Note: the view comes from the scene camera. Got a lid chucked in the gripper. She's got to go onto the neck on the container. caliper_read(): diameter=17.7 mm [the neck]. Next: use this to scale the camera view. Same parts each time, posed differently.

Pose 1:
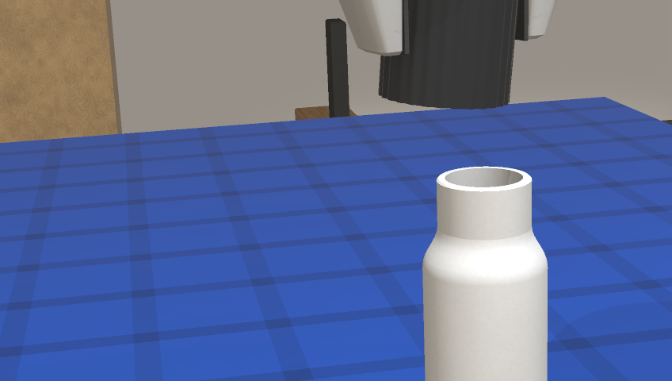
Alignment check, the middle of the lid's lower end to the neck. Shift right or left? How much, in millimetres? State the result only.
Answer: right, 7 mm
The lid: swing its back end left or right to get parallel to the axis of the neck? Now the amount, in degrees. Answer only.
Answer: left, 5°
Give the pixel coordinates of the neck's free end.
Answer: [483, 177]
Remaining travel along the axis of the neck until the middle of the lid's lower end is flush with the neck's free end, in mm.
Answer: 14 mm

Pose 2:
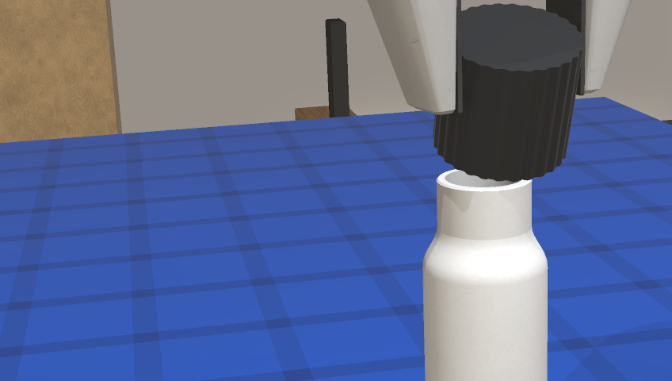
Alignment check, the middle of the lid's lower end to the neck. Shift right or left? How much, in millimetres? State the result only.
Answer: left, 3 mm
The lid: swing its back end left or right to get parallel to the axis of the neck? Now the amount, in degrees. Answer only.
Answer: left, 6°
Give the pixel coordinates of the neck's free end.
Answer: [483, 177]
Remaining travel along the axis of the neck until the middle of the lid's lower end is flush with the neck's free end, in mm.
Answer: 6 mm

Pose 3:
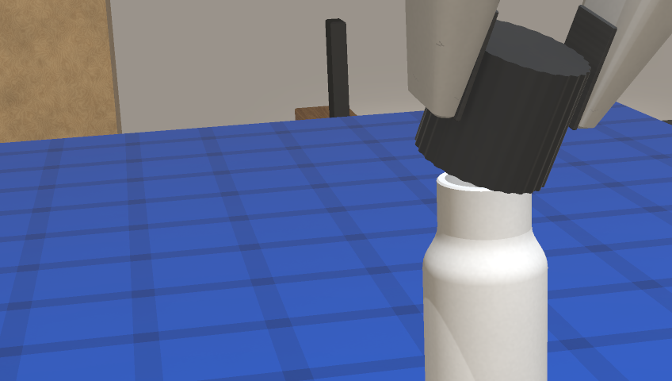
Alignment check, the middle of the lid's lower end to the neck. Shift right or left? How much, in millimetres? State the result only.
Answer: right, 1 mm
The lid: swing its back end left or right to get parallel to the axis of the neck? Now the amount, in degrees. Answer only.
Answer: left, 19°
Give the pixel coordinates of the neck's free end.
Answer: [483, 177]
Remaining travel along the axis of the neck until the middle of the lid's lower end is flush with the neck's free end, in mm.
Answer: 5 mm

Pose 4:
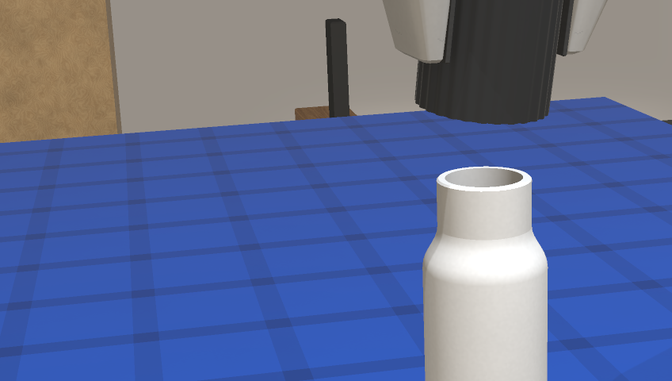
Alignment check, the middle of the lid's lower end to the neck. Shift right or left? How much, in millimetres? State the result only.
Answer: 0 mm
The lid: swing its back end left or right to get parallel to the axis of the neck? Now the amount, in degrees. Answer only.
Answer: left, 7°
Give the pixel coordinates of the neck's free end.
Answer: [483, 177]
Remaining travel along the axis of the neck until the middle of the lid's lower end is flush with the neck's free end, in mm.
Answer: 13 mm

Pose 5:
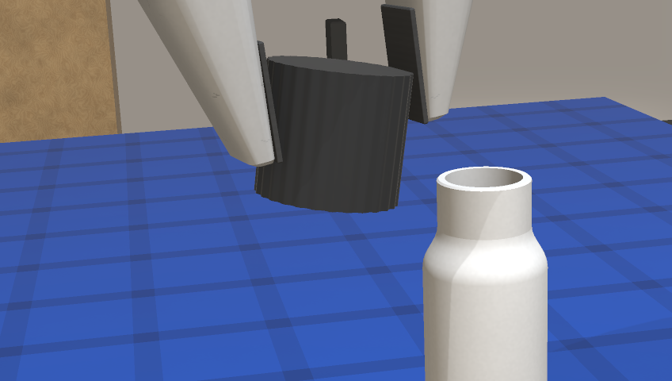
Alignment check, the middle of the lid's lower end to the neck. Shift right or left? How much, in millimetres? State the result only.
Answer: right, 28 mm
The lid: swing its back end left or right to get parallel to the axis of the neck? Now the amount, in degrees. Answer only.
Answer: left, 8°
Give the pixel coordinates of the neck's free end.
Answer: [483, 177]
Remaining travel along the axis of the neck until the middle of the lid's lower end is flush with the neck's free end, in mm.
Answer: 2 mm

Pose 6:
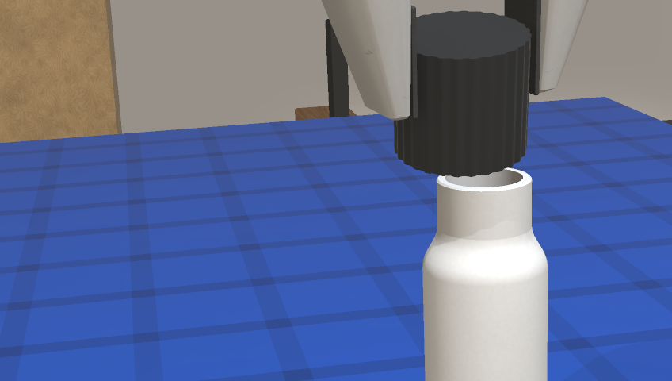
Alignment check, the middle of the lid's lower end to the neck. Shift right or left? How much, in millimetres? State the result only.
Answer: right, 4 mm
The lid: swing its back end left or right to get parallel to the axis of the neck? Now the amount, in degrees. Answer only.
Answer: left, 1°
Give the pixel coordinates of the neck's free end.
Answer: [483, 177]
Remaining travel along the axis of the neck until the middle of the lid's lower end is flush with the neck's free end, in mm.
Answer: 5 mm

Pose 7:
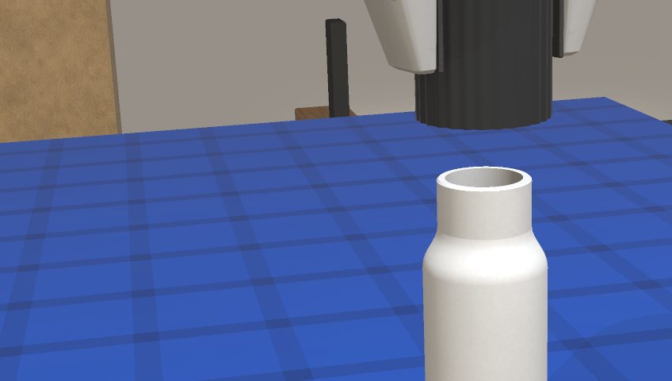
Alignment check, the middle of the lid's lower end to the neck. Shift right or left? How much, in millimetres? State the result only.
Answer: 0 mm
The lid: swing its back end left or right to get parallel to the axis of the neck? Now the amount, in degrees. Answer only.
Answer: 0°
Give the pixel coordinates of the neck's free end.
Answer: [483, 177]
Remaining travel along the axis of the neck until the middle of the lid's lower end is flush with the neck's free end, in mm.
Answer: 12 mm

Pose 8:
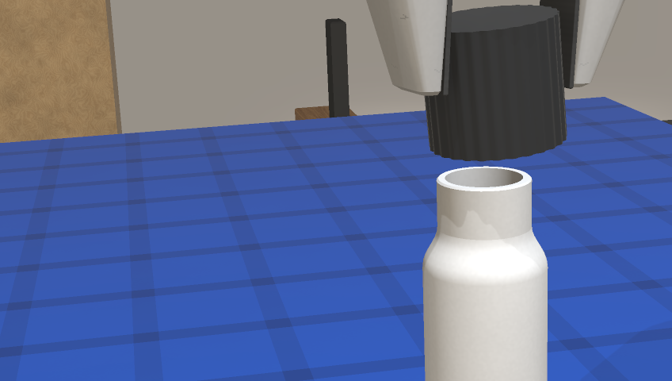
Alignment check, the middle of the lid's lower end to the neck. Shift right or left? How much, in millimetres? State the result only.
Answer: left, 3 mm
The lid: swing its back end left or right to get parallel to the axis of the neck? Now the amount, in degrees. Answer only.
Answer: right, 4°
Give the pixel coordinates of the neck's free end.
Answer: [483, 177]
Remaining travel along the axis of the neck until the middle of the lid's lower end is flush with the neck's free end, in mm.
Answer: 8 mm
